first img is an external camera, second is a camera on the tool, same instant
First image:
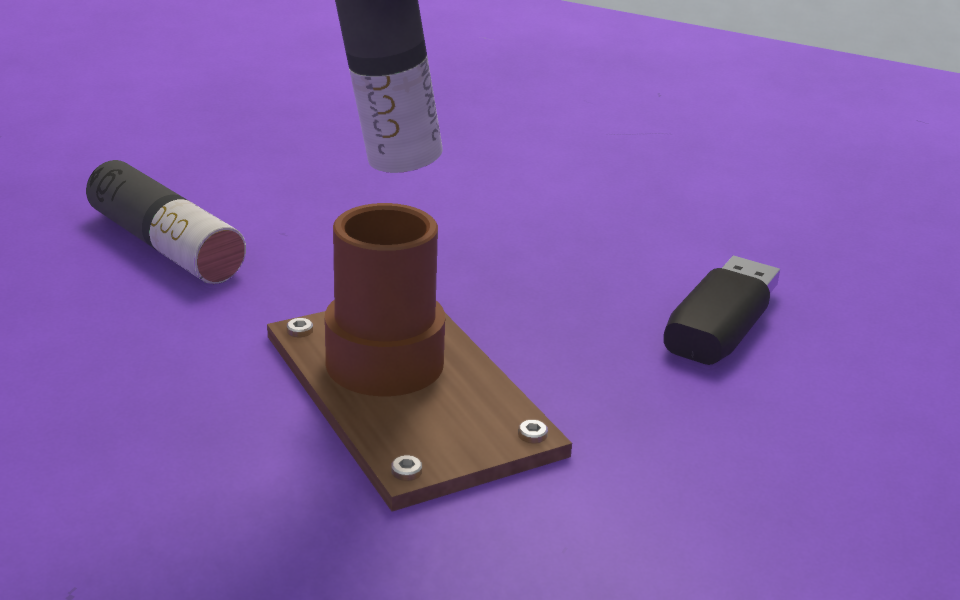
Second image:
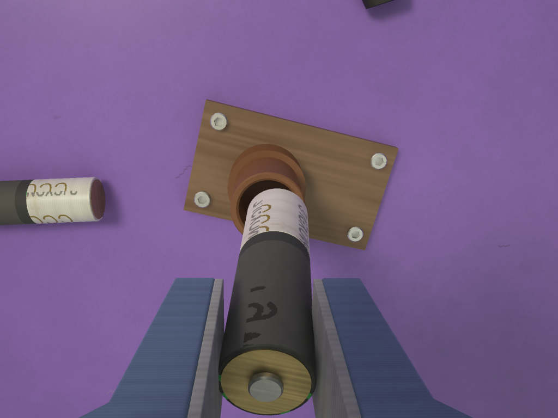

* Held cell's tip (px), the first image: (405, 156)
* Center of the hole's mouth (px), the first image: (385, 224)
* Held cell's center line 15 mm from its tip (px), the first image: (392, 82)
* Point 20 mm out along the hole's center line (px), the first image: (386, 127)
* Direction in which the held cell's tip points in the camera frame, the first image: [0.13, 0.83, 0.55]
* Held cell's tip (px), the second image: (277, 215)
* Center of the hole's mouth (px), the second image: (268, 209)
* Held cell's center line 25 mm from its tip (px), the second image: (273, 278)
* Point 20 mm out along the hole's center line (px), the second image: (269, 236)
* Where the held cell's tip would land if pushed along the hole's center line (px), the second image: (275, 198)
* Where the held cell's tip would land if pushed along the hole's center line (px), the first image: (404, 223)
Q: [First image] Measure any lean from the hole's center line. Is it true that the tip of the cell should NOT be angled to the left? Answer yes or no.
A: no
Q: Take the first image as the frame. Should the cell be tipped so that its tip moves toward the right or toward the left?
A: Its tip should move toward the left.
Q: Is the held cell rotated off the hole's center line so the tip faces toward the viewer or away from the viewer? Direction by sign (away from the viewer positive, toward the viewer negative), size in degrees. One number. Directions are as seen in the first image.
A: 3
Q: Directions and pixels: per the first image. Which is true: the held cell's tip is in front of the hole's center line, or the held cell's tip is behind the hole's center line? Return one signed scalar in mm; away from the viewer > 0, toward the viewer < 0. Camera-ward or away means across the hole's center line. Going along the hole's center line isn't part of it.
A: 0.5
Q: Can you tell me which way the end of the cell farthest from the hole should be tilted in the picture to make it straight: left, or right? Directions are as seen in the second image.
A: Right
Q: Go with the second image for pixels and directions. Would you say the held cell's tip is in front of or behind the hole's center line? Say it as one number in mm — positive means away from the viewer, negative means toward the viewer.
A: -3.0
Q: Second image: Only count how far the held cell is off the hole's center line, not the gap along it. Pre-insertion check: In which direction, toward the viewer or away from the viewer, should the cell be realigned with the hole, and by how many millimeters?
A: Away from the viewer, 3.0 mm
